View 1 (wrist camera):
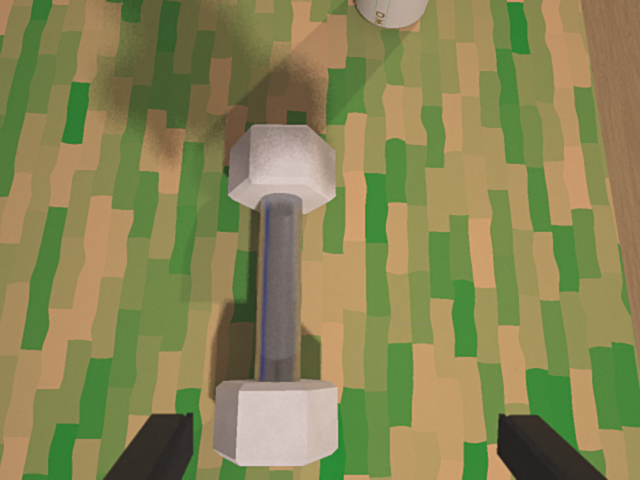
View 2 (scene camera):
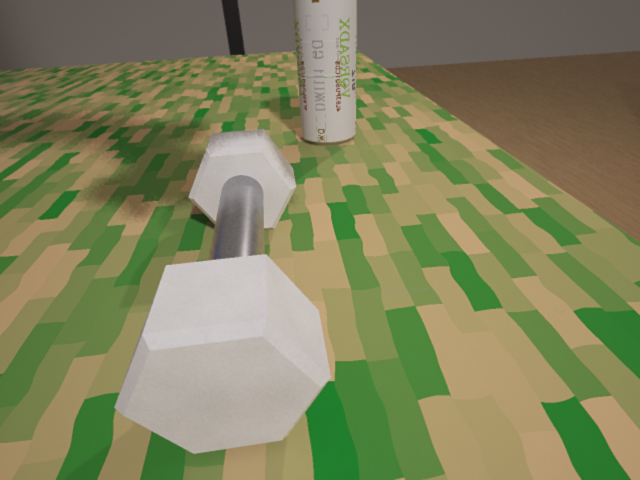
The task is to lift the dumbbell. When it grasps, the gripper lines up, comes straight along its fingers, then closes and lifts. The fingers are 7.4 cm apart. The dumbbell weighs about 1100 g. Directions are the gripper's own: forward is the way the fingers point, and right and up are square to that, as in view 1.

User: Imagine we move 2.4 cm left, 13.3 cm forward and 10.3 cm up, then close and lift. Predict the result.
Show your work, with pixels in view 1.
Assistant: Open fingertips: [211, 110] and [353, 113]
Their height above the table: 6.3 cm
Way in: clear.
Between the pads: nothing. They close 0.9 cm short of it.
Answer: The fingers miss it, and close on air.
